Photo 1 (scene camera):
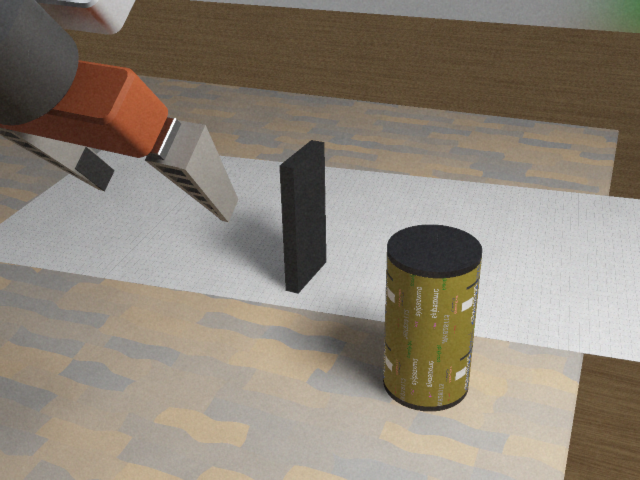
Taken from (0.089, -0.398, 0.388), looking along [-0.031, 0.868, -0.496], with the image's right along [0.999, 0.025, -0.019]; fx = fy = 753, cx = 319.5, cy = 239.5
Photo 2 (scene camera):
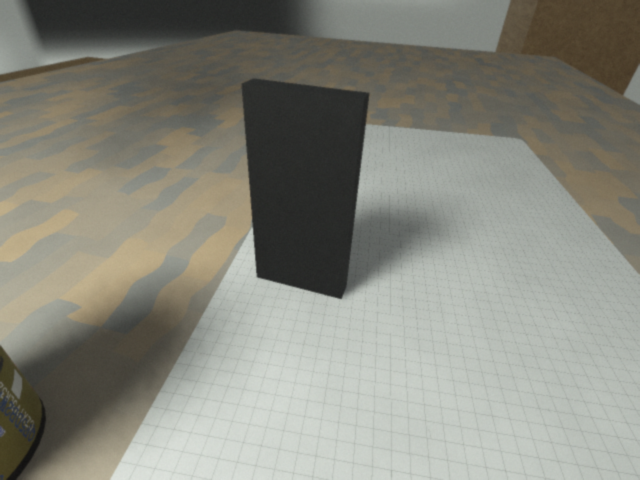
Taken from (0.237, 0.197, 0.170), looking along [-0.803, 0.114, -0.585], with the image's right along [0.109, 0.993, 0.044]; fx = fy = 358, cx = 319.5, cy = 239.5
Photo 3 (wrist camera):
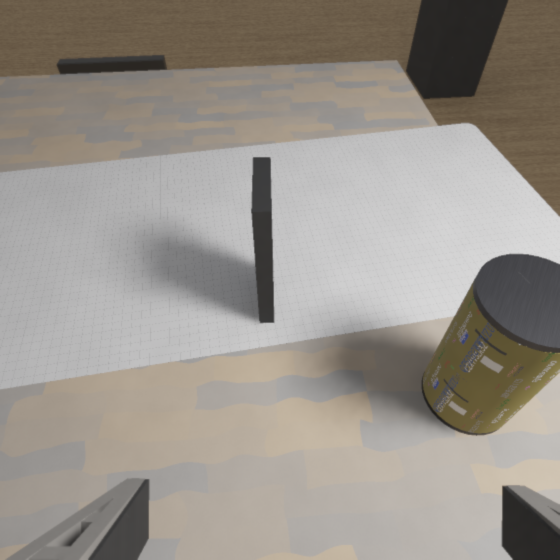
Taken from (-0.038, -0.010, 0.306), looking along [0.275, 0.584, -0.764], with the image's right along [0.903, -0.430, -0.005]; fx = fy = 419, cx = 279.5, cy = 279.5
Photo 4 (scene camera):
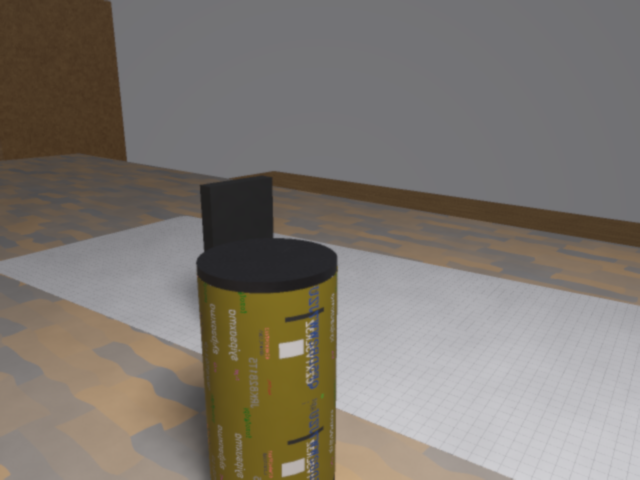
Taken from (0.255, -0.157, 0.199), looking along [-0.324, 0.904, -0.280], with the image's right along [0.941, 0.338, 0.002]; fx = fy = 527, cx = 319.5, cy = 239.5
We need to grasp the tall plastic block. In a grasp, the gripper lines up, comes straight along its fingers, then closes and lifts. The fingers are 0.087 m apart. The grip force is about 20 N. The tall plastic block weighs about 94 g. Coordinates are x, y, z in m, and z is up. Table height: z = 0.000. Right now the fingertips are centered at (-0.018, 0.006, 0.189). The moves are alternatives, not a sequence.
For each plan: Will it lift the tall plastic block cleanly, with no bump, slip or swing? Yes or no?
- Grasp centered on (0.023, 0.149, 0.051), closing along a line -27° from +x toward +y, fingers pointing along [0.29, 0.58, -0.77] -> No
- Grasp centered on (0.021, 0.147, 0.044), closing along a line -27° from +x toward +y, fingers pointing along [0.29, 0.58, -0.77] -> No
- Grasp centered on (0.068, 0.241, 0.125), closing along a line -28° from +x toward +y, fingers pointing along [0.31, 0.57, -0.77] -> Yes
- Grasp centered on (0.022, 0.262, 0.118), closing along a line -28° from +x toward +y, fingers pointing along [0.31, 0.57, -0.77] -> No
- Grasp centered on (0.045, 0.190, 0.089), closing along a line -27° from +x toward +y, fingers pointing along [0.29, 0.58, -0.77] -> Yes
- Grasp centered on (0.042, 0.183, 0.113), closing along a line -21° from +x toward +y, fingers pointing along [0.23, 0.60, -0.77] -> Yes
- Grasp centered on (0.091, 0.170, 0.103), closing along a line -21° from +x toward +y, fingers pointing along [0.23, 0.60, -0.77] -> No
